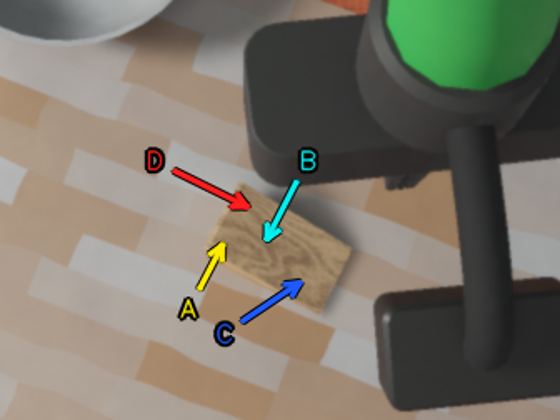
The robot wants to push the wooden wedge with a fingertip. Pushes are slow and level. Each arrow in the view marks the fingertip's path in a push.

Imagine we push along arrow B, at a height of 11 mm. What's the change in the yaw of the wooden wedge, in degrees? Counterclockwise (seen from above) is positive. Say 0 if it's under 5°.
0
